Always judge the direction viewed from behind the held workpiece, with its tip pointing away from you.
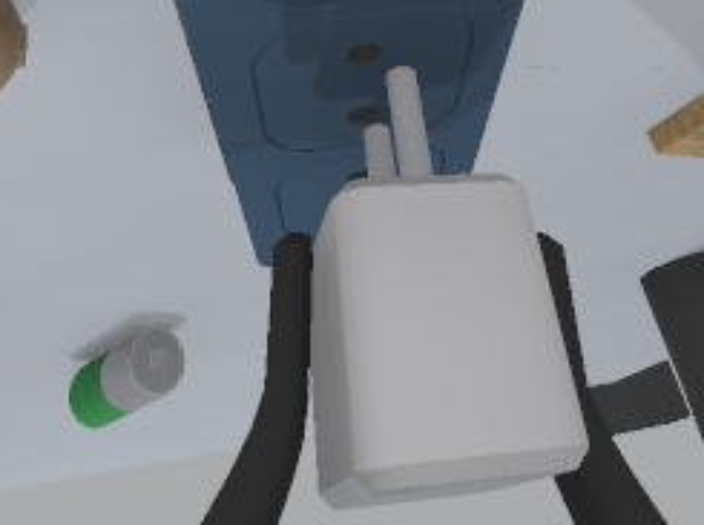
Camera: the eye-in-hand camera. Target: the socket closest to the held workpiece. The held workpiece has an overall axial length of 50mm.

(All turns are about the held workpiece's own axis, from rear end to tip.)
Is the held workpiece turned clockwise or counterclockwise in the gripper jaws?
clockwise
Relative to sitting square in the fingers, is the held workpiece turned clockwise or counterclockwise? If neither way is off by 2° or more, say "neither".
clockwise
